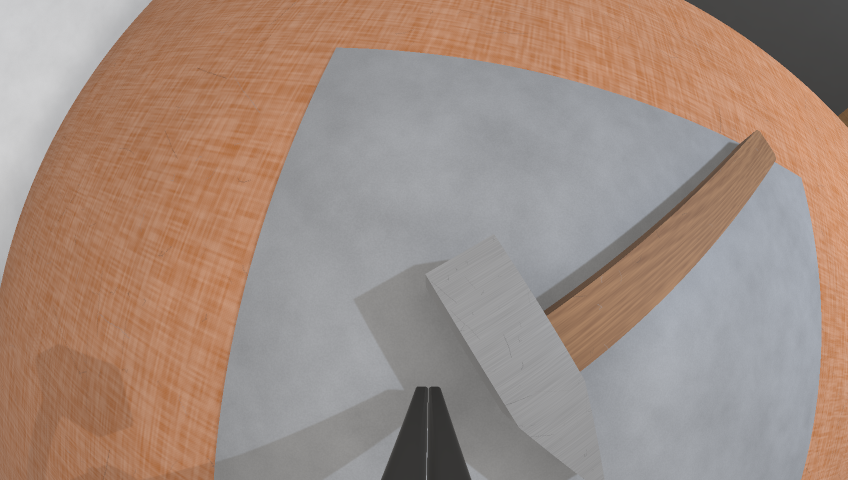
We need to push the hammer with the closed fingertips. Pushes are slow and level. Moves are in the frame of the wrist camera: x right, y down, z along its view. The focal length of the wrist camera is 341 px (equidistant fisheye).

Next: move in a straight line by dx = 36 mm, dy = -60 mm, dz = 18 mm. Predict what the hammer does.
It slides, and turns clockwise by about 35° (seen from above).

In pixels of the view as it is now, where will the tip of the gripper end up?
(509, 246)

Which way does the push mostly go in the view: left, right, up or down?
up

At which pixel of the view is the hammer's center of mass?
(548, 340)

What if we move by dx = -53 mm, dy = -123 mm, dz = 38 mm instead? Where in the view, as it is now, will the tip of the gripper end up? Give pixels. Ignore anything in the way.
(325, 124)
